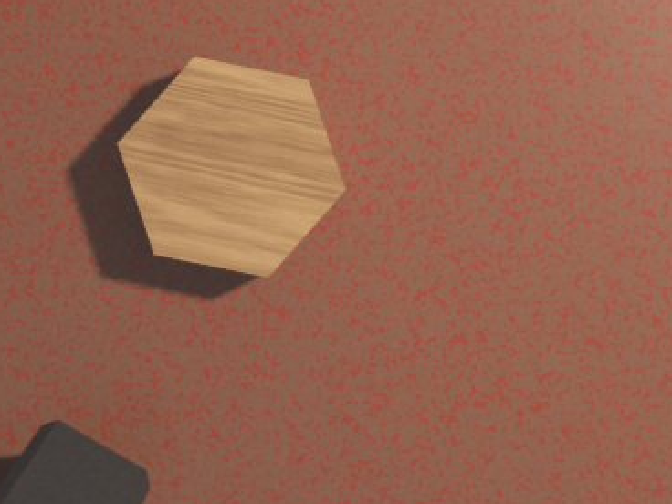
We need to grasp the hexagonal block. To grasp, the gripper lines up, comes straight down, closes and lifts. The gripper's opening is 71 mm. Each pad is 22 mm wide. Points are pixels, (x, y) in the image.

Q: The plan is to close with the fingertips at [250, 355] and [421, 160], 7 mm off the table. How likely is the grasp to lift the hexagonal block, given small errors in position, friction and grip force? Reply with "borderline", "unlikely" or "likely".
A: unlikely
